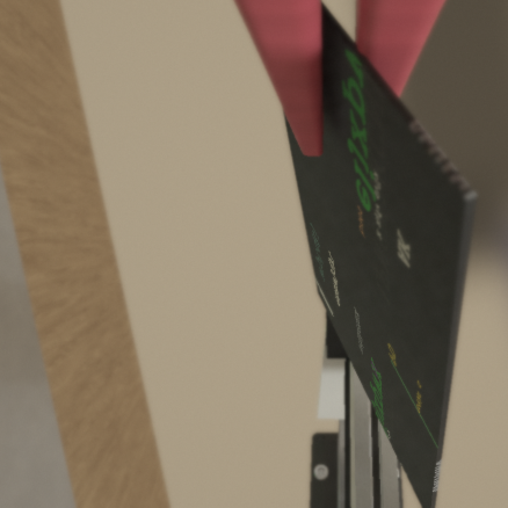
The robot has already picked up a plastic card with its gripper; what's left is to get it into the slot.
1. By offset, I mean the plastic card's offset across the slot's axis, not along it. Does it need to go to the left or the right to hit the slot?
right
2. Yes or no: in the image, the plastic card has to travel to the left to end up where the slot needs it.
No
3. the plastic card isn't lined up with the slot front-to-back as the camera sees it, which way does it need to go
forward, toward the camera
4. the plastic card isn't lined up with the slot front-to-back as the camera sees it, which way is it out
back, away from the camera
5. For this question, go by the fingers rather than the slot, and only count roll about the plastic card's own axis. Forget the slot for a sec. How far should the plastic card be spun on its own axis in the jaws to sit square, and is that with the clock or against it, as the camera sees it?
23.1 degrees with the clock
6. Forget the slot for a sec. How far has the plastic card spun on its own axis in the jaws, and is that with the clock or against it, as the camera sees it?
23.1 degrees against the clock
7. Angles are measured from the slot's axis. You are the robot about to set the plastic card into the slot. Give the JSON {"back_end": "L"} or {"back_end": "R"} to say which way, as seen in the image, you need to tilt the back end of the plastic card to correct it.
{"back_end": "R"}
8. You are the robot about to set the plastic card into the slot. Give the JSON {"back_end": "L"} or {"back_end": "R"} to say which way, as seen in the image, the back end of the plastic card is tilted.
{"back_end": "L"}
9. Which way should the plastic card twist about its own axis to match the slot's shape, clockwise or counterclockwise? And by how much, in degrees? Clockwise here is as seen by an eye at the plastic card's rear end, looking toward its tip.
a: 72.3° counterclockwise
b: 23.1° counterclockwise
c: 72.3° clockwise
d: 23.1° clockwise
d
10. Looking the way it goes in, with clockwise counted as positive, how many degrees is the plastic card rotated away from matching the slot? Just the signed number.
-23.1
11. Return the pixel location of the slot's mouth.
(374, 415)
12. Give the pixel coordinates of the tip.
(368, 392)
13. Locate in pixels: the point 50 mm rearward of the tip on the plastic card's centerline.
(352, 241)
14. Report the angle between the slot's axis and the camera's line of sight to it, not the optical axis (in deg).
22.4°
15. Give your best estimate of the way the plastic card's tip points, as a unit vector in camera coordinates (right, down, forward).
[0.09, 0.63, 0.77]
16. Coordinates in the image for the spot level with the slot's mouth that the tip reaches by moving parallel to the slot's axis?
(367, 402)
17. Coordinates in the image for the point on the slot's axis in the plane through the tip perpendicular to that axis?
(375, 405)
